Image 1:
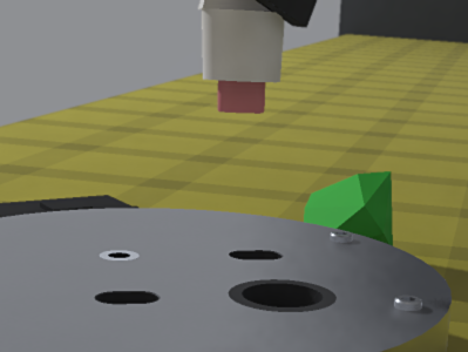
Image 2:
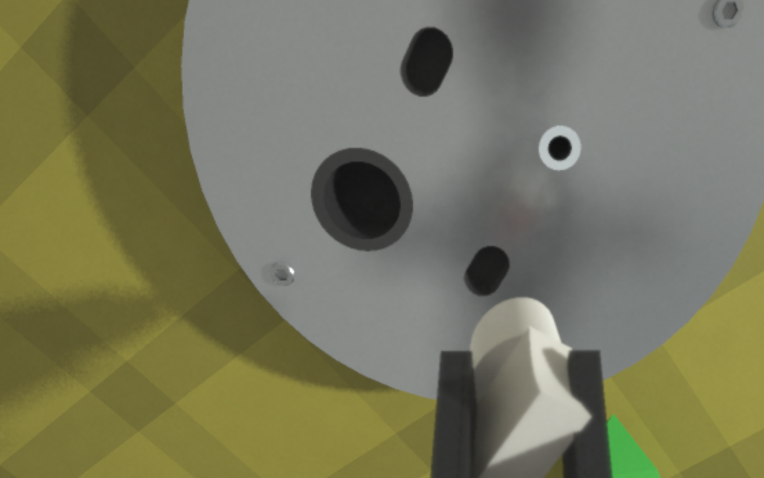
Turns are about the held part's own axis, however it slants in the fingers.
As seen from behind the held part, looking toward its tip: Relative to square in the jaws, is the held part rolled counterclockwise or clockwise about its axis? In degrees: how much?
clockwise, 31 degrees

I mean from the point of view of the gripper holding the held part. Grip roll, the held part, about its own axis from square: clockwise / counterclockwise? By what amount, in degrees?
clockwise, 31 degrees

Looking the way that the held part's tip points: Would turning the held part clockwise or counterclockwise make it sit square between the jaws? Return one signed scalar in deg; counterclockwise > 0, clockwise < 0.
31
